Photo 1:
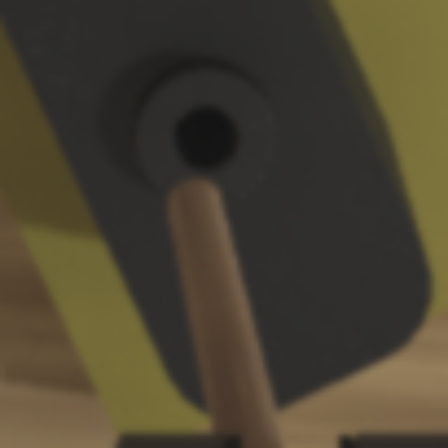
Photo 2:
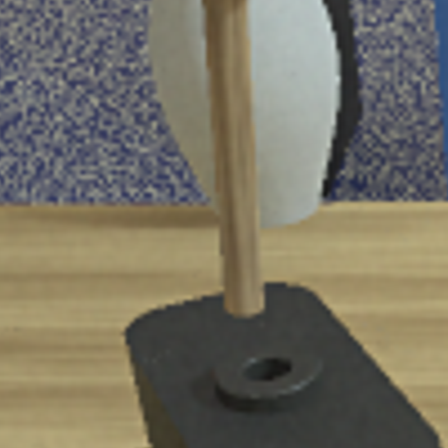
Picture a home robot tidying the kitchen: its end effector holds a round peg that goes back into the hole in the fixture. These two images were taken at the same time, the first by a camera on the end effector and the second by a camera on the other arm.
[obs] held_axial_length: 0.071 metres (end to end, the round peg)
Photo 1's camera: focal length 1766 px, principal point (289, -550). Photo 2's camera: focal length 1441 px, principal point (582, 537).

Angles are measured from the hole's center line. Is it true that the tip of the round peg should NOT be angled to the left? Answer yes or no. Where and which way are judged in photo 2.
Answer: yes
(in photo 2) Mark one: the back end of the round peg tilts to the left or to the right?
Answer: right
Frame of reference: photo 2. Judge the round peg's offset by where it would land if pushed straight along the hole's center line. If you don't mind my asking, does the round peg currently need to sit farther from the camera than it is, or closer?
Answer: farther
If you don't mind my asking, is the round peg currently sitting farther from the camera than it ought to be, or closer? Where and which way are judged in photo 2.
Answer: closer
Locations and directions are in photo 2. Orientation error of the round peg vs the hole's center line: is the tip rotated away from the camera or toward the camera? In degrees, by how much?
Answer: Away, 4°
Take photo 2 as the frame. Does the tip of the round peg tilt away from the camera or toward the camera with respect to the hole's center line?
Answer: Away
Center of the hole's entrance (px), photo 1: (204, 139)
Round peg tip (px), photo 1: (193, 203)
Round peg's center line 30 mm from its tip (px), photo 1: (233, 374)
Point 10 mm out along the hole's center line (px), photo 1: (206, 180)
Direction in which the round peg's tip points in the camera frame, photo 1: [-0.17, -0.08, 0.98]
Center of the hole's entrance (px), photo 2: (266, 368)
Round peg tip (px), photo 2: (244, 307)
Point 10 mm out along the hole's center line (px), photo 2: (256, 307)
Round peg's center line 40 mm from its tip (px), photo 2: (226, 29)
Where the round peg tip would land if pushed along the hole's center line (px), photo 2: (255, 375)
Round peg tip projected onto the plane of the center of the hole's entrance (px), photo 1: (192, 157)
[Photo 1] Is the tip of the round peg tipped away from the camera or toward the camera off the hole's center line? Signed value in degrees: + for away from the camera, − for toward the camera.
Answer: -3
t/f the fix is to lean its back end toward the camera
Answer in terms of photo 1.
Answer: true
